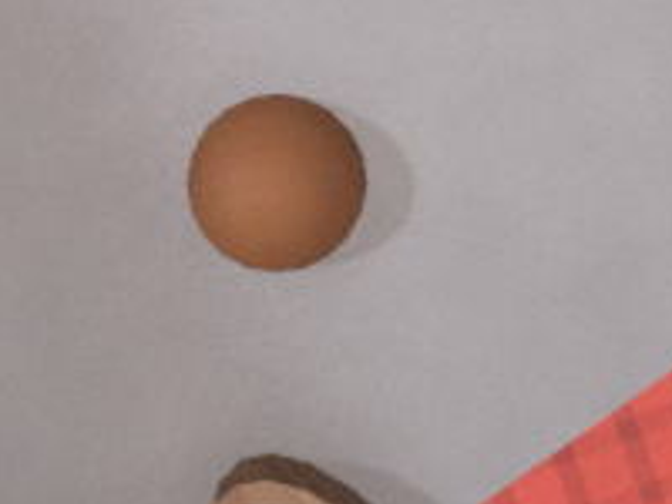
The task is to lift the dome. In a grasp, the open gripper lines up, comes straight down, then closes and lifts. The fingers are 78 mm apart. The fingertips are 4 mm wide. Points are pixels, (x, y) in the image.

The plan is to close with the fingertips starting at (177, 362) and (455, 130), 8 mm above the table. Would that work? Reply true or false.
false
